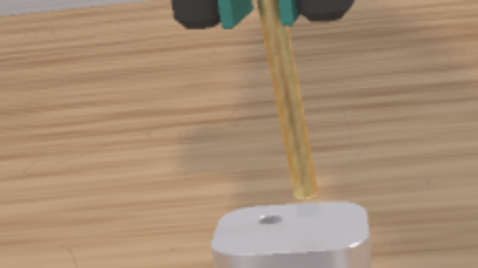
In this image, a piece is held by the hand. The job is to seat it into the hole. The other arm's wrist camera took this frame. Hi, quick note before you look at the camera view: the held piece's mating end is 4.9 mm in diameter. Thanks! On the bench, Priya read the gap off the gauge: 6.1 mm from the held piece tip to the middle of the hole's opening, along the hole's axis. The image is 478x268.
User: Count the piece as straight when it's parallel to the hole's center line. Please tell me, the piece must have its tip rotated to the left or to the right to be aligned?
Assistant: To the left.
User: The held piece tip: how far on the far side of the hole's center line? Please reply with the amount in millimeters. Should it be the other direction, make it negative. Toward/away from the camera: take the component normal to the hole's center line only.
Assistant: -4.1
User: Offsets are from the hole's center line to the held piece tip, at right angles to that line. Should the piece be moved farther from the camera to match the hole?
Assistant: Yes
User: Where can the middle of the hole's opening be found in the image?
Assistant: (270, 219)
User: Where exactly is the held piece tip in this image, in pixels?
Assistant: (306, 194)
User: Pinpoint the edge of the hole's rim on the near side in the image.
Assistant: (270, 224)
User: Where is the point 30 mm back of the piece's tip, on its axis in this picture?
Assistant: (278, 44)
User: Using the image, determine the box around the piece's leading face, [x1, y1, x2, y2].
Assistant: [294, 190, 318, 199]
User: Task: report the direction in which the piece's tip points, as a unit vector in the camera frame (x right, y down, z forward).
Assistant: [0.17, 0.93, 0.33]
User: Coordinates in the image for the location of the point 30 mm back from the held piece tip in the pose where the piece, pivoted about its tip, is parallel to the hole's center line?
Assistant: (294, 43)
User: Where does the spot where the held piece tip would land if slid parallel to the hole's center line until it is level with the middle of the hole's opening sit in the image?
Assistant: (308, 223)
